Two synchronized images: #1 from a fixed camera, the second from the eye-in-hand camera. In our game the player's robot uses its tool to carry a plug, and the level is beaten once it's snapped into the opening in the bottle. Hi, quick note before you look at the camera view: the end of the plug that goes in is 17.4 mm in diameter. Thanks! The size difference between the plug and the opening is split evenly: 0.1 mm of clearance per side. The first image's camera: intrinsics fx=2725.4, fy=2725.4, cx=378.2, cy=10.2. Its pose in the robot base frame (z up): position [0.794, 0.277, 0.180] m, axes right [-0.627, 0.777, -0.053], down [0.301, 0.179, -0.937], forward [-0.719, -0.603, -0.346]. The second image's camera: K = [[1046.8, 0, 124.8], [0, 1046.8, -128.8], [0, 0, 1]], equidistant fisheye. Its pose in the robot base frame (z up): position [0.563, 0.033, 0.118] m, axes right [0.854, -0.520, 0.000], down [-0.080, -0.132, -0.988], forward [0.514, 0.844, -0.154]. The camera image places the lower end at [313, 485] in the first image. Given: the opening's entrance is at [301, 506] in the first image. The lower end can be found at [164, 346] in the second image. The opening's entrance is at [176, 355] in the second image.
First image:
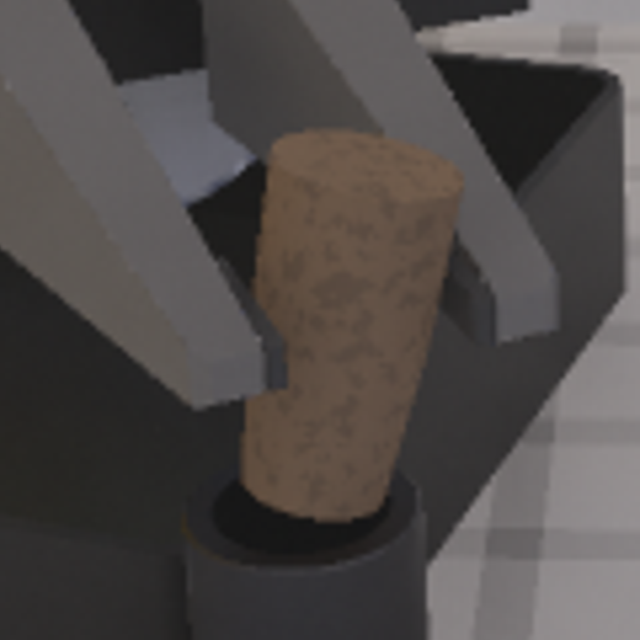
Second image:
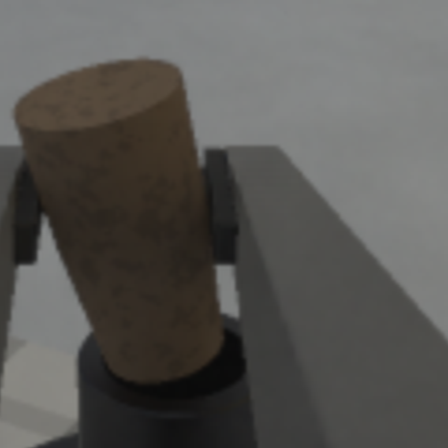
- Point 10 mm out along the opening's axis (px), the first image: [294, 415]
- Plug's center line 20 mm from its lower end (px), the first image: [345, 296]
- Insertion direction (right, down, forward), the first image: [0.05, 0.94, 0.35]
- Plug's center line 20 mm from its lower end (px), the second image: [125, 202]
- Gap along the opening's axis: 1.7 mm
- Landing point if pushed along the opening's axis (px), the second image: [163, 357]
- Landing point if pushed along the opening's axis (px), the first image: [314, 501]
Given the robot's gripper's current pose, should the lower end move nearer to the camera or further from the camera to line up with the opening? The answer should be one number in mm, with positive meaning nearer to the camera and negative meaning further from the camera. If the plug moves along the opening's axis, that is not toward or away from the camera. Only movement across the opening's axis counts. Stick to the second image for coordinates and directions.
-0.5
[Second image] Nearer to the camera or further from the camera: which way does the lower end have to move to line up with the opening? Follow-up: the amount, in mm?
Further, 0.5 mm
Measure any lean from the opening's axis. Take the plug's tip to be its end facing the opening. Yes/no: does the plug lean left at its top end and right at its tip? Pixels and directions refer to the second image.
yes
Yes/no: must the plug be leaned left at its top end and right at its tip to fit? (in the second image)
no
